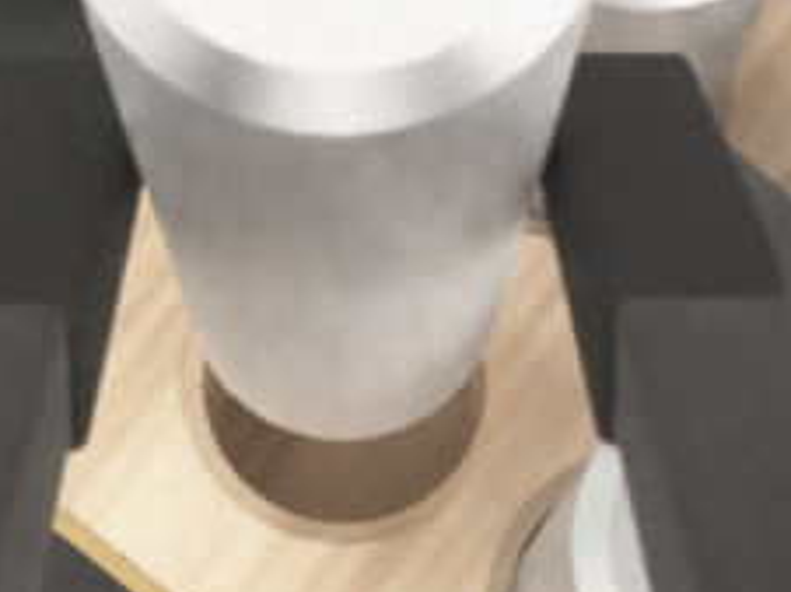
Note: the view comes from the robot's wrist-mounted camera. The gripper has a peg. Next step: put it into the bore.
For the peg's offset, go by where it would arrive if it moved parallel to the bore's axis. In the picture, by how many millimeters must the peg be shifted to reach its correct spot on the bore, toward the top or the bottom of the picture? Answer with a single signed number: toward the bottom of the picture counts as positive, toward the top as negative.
+2.7 mm
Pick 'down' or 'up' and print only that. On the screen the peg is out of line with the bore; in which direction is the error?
up
